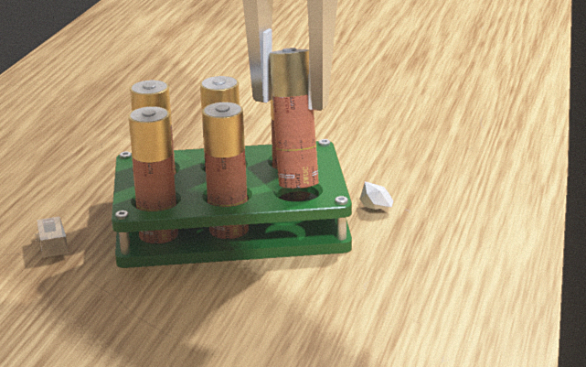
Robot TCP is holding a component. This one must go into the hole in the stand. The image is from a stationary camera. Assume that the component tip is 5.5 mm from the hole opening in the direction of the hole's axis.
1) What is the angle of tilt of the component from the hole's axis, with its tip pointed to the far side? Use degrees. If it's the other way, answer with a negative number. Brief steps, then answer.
If it were straight, the component would be seen about 64° from end-on
It's seen about 78° from end-on
Its tail end leans 78 - 64 = 14° to the far side, so its tip points to the near side
Answer: -14

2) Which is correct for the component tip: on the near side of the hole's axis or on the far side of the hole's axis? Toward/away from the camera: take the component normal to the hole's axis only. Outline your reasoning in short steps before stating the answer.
Tip at (298, 184), hole at (297, 190)
Gap along the axis ≈ 5.5 mm
Pushed straight in, it lands at (298, 193)
Its miss has a component of 3.0 px to the near side
Scale that way ≈ 0.85 px/mm
Offset = 3.0 / 0.85 = 3.5 mm
Answer: Near side

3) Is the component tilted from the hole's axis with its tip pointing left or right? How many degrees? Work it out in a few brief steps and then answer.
Tip at (298, 184)
50 mm back along its center line: (292, 89)
If it were straight, that would be at (296, 95)
The difference has a component of 4.3 px left
At about 1.95 px/mm, that's 4.3 / 1.95 = 2.2 mm
Its tail end leans asin(2.2 / 50) = 3° that way, so its tip points right
Answer: Right, 3°
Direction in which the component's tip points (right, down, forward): [0.07, 0.97, 0.21]
